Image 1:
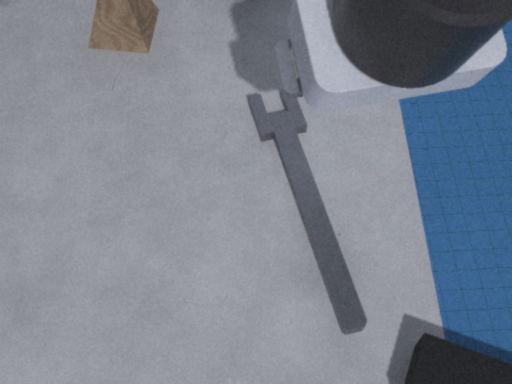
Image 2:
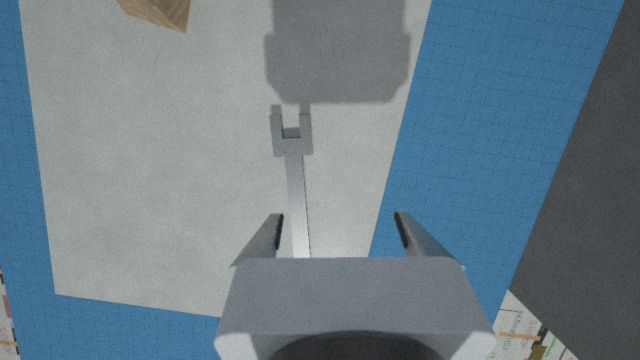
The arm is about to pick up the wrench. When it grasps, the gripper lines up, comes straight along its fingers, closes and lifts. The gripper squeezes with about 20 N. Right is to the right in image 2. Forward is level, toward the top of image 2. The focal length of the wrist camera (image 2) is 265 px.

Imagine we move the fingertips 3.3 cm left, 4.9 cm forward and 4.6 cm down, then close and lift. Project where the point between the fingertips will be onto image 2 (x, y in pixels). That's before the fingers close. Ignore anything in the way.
(291, 128)

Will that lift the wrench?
No.

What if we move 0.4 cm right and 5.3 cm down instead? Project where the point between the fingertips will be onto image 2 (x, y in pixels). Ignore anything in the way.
(339, 188)

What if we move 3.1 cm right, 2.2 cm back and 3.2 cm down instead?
(376, 224)
